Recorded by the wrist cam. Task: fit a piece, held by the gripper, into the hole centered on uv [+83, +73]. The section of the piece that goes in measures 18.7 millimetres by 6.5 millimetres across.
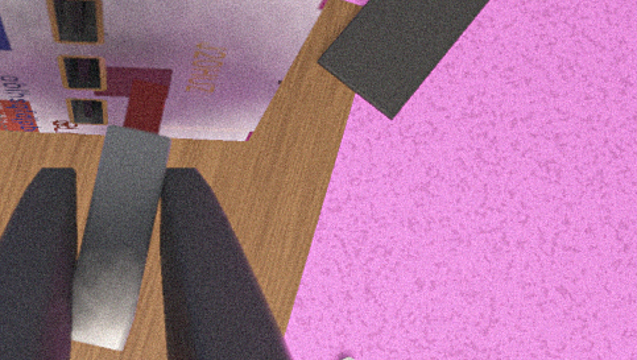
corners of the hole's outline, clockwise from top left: (62, 56), (99, 58), (101, 89), (68, 87)
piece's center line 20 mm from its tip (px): (127, 195)
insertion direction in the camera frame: [0.04, -0.97, 0.25]
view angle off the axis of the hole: 71.0°
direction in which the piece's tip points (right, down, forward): [0.21, -0.96, 0.15]
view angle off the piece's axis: 77.5°
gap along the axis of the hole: 7 mm
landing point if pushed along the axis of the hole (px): (151, 58)
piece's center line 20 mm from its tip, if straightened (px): (145, 196)

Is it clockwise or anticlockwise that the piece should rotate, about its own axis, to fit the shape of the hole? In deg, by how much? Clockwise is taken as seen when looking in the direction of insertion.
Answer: 0.0°

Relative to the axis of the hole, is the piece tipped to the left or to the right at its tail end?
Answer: left

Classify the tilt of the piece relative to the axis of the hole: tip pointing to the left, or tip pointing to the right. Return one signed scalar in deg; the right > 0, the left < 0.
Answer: 9.7

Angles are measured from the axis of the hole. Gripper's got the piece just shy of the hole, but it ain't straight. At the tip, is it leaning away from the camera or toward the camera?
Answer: Toward

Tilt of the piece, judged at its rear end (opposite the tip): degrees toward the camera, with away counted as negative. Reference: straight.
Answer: -5.6°

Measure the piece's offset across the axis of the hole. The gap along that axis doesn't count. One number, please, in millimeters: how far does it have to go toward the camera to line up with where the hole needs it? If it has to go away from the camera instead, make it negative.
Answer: -11 mm

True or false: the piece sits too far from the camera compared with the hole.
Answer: False
